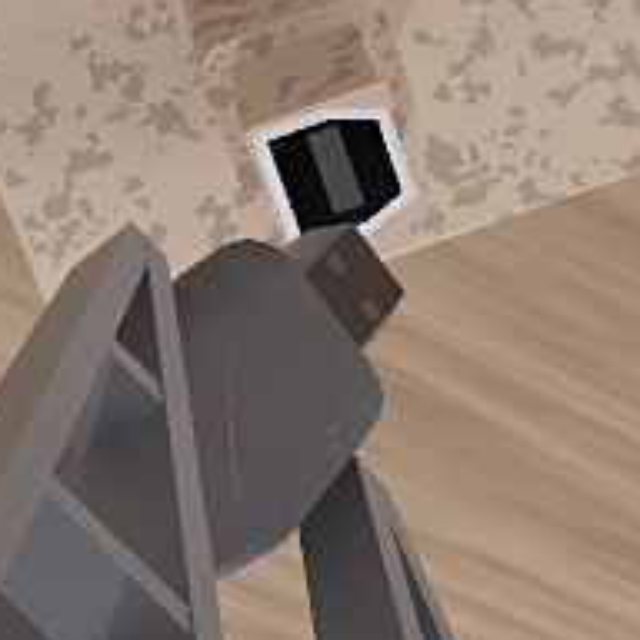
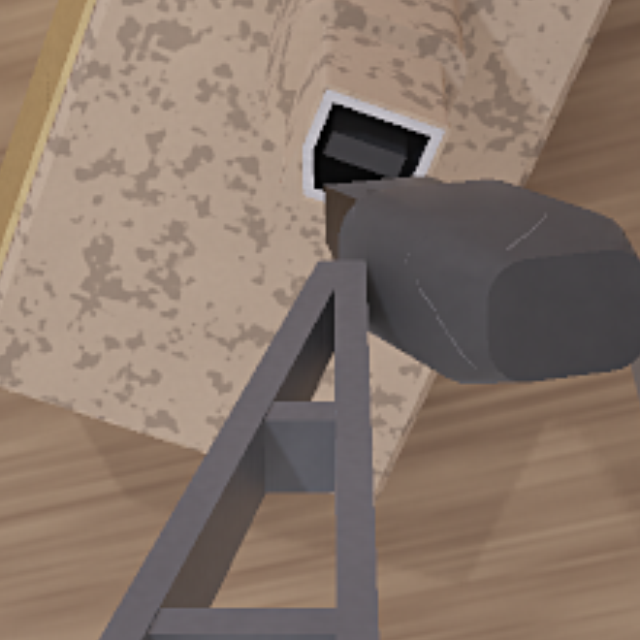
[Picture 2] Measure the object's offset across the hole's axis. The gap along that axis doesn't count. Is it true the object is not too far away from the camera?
Yes

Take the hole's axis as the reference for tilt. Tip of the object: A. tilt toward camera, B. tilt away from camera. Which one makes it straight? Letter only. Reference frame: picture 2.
A

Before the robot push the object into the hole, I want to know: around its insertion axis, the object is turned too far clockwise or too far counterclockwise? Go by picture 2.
Too far counterclockwise

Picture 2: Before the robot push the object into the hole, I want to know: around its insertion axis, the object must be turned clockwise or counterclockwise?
Clockwise

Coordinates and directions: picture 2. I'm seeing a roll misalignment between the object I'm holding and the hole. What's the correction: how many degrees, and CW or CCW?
21° CW

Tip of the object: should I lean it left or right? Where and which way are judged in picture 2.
Right.

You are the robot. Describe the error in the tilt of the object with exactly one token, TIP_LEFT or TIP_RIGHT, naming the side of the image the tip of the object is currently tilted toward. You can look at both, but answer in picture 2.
TIP_LEFT

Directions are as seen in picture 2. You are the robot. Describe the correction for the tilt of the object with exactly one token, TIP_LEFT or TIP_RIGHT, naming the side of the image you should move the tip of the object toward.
TIP_RIGHT

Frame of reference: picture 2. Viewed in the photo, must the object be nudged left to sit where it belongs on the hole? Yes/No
Yes

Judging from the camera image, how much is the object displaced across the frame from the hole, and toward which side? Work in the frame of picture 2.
0.8 mm toward the right
